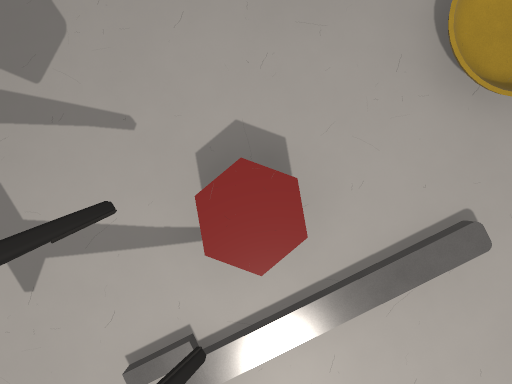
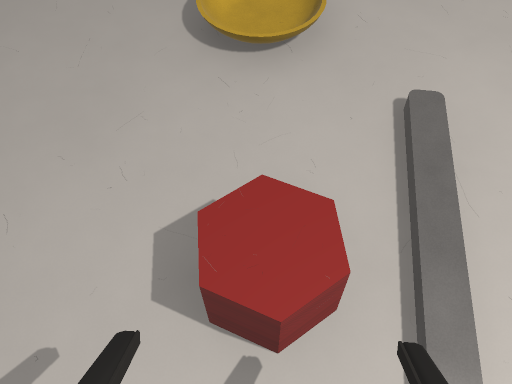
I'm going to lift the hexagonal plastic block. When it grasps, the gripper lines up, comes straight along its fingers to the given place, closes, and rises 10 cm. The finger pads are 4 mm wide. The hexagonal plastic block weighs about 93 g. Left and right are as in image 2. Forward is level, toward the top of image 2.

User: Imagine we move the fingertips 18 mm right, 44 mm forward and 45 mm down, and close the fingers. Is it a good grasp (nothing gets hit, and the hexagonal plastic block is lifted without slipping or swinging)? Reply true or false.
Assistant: false

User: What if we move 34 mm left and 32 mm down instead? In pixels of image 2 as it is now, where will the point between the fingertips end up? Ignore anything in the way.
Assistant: [161, 371]

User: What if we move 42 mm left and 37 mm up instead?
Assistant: [59, 287]
